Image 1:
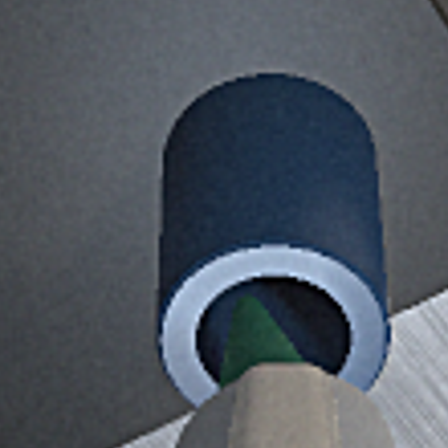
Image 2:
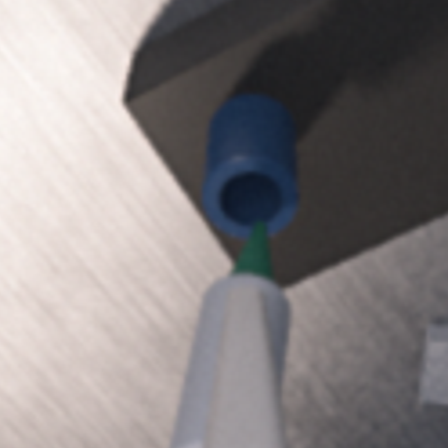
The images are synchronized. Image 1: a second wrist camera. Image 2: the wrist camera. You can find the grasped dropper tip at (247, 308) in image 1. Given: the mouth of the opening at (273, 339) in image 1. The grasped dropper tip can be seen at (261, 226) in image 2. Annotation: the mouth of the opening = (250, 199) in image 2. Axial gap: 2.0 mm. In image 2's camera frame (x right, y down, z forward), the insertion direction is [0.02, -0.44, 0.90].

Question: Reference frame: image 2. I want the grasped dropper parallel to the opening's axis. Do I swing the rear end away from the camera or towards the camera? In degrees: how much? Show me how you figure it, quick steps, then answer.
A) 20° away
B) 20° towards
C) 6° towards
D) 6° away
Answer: Tip at (261, 226)
10 mm back along its center line: (254, 264)
If it were straight, that would be at (260, 260)
The difference has a component of 5.1 px away from the camera
At about 4.95 px/mm, that's 5.1 / 4.95 = 1.0 mm
Its rear end leans asin(1.0 / 10) = 6° that way, so its tip points towards the camera
Answer: C

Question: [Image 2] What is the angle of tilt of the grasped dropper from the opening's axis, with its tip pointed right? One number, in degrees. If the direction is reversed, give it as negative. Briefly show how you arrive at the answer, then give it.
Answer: Tip at (261, 226)
10 mm back along its center line: (254, 264)
If it were straight, that would be at (260, 260)
The difference has a component of 6.4 px left
At about 5.95 px/mm, that's 6.4 / 5.95 = 1.1 mm
Its rear end leans asin(1.1 / 10) = 6° that way, so its tip points right
Answer: +6

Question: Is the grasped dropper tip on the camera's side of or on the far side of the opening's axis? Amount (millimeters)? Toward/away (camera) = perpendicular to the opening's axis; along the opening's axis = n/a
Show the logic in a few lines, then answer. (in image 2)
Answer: Image 2: tip at (261, 226), opening at (250, 199)
Image 1: tip at (247, 308), opening at (273, 339)
Let g be the gap along the axis, d the offset away from image 2's camera, and s the offset to the right in image 2
s ≈ 1.9 mm
In image 2 it looks 4.6 mm out along the axis: 0.54 g + 0.84 d - 0.01 s = 4.6
In image 1 it looks -2.3 mm out along the axis: 0.59 g - 0.81 d - 0.02 s = -2.3
Solving: g = 2.0 mm, d = 4.2 mm
Answer: 4.2 mm to the far side

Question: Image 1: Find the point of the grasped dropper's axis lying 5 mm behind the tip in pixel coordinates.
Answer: (255, 343)

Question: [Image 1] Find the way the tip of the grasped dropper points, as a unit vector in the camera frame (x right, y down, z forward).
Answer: [-0.12, -0.34, 0.93]

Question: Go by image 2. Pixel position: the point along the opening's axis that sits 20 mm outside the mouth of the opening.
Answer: (248, 267)

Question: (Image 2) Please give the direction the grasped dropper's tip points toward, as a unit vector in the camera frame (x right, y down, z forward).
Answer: [0.12, -0.52, 0.84]

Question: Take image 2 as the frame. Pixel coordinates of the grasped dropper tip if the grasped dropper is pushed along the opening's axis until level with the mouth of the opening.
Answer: (261, 220)

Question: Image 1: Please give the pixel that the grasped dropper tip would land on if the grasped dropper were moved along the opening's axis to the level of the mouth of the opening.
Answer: (247, 291)
